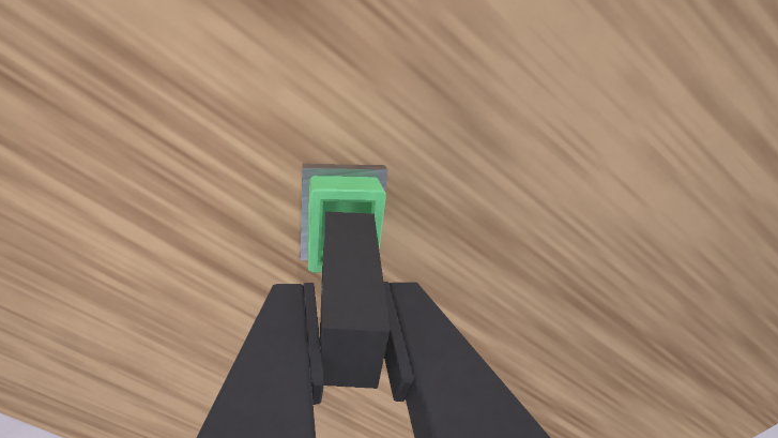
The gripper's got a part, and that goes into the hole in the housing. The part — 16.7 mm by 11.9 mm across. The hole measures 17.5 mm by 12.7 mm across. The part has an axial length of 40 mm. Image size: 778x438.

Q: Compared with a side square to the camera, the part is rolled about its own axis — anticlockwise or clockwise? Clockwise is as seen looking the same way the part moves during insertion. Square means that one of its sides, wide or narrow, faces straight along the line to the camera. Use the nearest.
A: Clockwise
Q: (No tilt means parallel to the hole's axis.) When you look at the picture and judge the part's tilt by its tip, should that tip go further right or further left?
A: The tip should go further left.
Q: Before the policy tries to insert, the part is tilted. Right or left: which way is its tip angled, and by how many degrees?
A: Right, 6 degrees
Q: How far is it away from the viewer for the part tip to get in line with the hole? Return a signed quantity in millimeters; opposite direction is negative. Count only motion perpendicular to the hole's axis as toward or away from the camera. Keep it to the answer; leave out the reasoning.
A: 0
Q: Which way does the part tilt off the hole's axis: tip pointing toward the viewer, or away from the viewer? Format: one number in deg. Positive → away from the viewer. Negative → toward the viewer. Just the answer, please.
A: -8
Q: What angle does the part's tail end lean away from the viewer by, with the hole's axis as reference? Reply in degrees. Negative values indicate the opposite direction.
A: 8
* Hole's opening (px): x=345, y=234
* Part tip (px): x=346, y=240
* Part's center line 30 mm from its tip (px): x=350, y=322
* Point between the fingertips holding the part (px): x=344, y=293
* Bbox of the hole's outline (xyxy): [320, 202, 372, 263]
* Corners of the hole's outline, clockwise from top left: x=323, y=202, x=372, y=203, x=366, y=263, x=320, y=262
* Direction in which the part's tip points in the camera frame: [0.06, -0.64, 0.77]
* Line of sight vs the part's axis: 34°
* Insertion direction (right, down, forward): [-0.01, -0.50, 0.87]
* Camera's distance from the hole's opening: 11.5 cm
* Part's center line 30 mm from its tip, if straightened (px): x=361, y=303
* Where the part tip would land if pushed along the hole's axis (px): x=345, y=234
